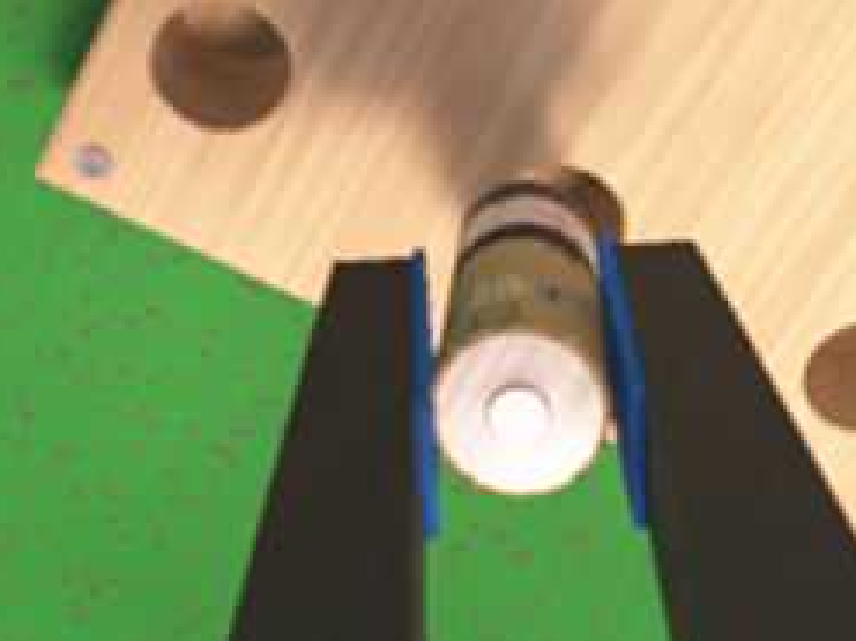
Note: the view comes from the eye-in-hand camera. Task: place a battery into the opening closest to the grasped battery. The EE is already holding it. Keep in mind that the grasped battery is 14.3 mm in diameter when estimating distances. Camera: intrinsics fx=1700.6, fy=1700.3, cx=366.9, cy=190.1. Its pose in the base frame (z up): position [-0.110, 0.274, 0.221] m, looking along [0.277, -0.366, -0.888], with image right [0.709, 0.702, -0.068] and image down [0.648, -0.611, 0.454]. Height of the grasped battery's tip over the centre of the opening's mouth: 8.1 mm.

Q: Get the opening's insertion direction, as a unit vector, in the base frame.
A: [0.00, 0.00, -1.00]

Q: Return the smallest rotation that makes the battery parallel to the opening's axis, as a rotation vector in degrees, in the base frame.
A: [8, 11, 0]

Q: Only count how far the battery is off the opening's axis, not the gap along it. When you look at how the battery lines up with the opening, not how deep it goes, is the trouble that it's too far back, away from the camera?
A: No

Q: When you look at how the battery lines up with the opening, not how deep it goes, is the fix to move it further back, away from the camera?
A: Yes

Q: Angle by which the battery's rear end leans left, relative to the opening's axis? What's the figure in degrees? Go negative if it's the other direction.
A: +1

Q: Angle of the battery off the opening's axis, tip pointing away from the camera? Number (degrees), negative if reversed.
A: +14

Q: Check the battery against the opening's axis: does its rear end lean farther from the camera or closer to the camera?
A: closer

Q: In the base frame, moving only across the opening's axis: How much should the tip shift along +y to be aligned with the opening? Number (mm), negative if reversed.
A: +1

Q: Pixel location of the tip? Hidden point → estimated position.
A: (526, 245)

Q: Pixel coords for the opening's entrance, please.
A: (555, 228)

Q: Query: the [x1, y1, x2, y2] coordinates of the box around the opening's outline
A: [487, 167, 624, 287]

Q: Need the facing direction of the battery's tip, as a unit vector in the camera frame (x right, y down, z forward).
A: [0.10, -0.23, 0.97]

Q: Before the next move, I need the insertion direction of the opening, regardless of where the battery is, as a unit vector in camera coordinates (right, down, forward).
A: [0.07, -0.45, 0.89]

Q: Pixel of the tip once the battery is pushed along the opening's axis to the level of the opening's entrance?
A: (524, 209)
